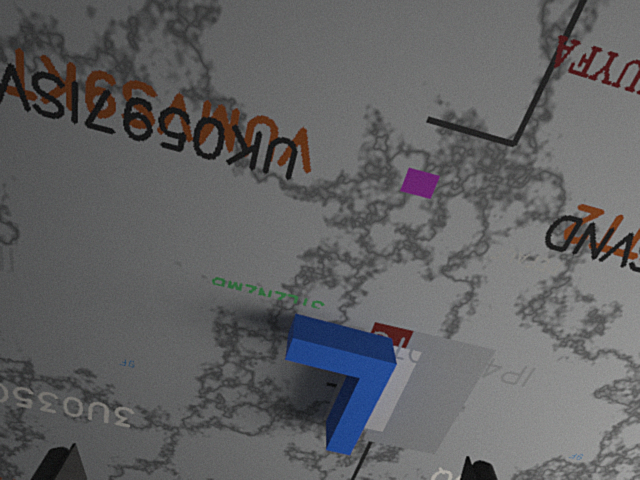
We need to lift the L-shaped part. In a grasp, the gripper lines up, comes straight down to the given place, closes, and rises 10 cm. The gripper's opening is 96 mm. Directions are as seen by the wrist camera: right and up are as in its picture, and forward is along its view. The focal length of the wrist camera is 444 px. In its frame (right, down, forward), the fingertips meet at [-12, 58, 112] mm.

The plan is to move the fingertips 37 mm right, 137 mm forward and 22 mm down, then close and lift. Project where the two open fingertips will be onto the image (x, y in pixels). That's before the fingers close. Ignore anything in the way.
[279, 378] and [450, 384]

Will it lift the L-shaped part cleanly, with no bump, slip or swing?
Yes.

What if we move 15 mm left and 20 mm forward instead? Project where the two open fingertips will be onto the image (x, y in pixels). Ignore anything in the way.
[68, 428] and [391, 438]

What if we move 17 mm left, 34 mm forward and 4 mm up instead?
[85, 396] and [376, 405]
